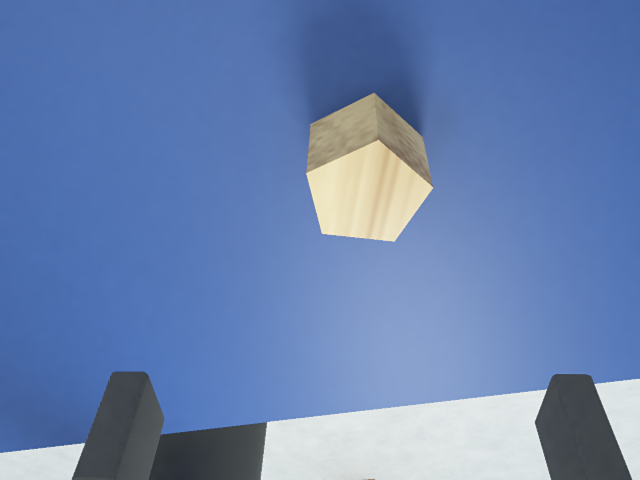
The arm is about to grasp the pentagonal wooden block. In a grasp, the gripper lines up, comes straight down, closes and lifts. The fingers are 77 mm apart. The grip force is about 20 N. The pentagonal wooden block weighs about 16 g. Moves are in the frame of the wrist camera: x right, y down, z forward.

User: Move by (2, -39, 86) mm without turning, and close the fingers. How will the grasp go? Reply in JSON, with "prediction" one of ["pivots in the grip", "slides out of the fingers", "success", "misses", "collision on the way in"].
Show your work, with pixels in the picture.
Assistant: Open fingertips: (232, 219) and (451, 218)
Their height above the table: 11 mm
Way in: clear.
The fingers overlap it by 18 mm from their tips.
They meet a corner or a slope.
That's too steep for friction to hold.
Answer: {"prediction": "slides out of the fingers"}

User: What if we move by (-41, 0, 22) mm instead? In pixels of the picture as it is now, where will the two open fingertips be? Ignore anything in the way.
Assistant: (13, 370) and (330, 372)

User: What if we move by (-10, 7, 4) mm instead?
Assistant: (116, 424) and (485, 427)

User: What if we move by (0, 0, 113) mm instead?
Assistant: (237, 318) and (430, 319)
